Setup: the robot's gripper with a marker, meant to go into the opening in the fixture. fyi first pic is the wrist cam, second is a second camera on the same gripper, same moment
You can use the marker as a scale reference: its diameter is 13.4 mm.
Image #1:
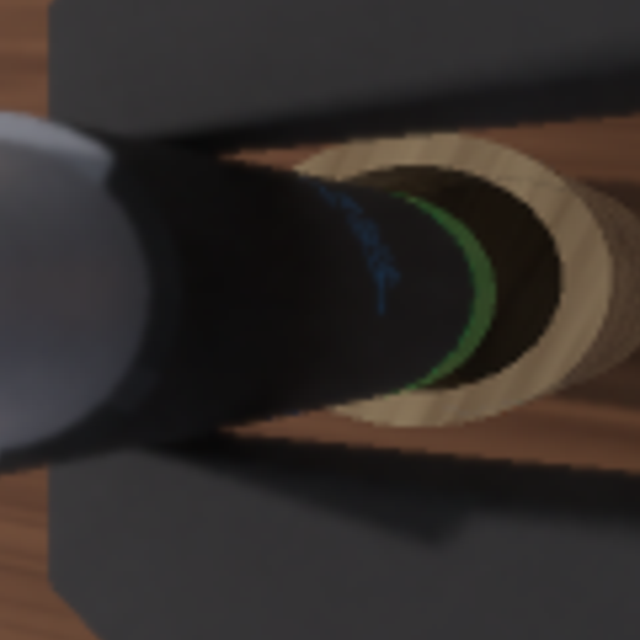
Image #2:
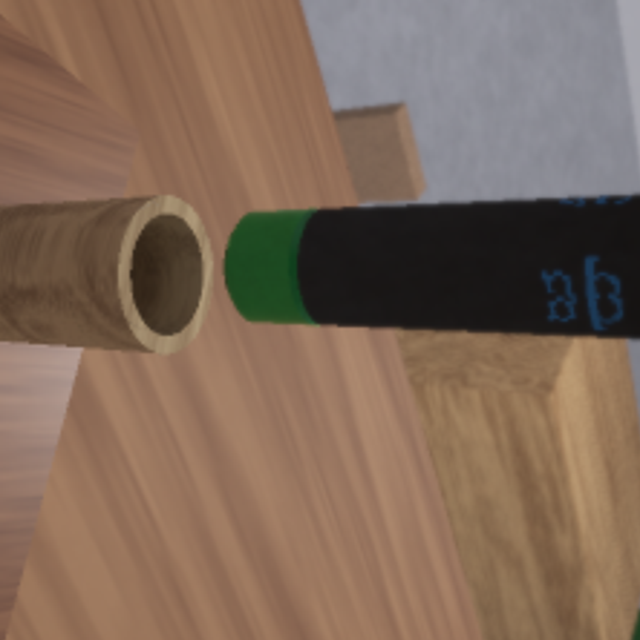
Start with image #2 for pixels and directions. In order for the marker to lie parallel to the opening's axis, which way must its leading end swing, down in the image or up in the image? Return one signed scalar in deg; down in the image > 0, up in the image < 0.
0

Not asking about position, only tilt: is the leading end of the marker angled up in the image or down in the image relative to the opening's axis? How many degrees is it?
0°

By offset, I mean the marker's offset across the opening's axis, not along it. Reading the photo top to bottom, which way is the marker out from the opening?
Toward the top

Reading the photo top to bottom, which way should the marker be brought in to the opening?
Toward the bottom

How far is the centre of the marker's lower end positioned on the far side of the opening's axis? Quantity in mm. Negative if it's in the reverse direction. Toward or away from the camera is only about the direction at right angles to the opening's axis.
1

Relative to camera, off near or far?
Far
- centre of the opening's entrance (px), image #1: [407, 279]
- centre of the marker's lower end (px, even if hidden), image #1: [360, 293]
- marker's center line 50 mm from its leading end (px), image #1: [148, 293]
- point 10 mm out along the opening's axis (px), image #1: [384, 278]
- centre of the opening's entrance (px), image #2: [168, 274]
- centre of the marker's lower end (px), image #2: [249, 267]
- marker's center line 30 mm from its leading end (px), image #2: [515, 267]
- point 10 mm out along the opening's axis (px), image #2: [236, 275]
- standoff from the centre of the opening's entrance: 11 mm
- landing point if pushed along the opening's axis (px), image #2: [173, 267]
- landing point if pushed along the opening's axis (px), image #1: [388, 293]

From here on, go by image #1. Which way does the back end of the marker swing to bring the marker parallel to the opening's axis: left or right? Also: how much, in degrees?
right, 1°

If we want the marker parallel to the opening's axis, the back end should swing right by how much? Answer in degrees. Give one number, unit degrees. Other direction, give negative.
1
